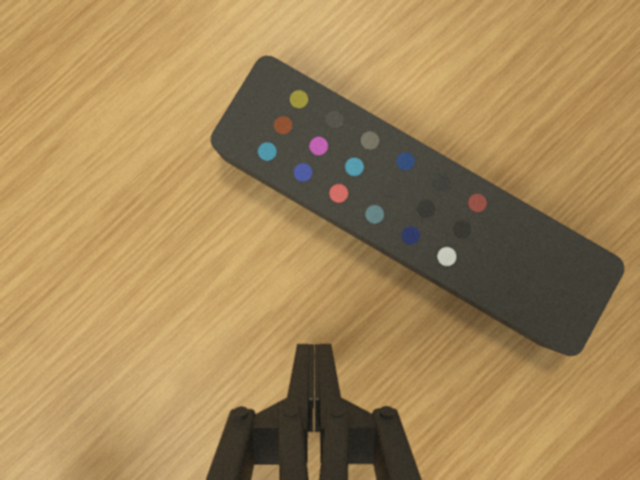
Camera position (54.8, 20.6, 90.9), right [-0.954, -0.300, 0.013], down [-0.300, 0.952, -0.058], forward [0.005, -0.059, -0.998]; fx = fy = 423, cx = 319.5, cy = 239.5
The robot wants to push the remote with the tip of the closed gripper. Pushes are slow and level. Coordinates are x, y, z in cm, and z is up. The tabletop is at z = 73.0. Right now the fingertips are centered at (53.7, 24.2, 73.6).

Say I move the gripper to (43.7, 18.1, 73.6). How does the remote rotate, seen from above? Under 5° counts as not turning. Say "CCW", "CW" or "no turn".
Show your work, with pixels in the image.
The push goes from (314, 358) to (589, 287).
In the image, it goes mostly right.
The center of mass is at (411, 206).
The push's line passes below the center of mass.
Pushing right, below the center of mass, turns it counterclockwise.
Answer: CCW
